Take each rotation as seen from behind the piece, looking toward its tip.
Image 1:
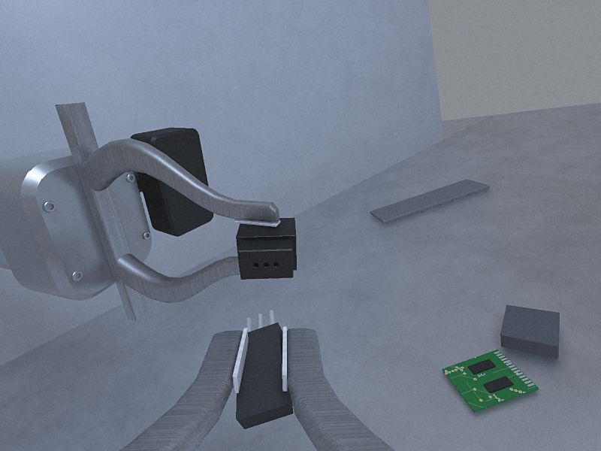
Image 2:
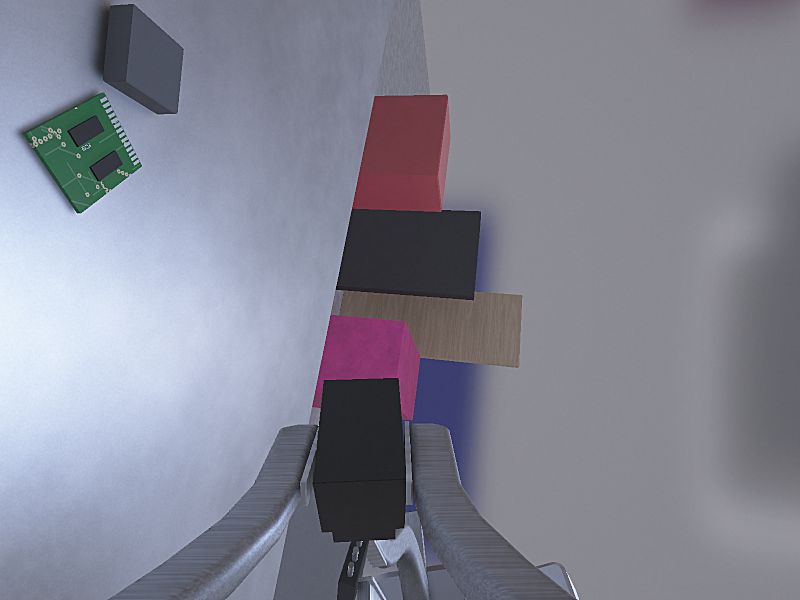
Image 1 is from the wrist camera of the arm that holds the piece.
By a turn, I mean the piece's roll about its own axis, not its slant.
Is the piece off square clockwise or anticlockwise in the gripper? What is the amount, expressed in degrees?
17 deg anticlockwise
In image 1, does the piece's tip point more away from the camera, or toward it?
away
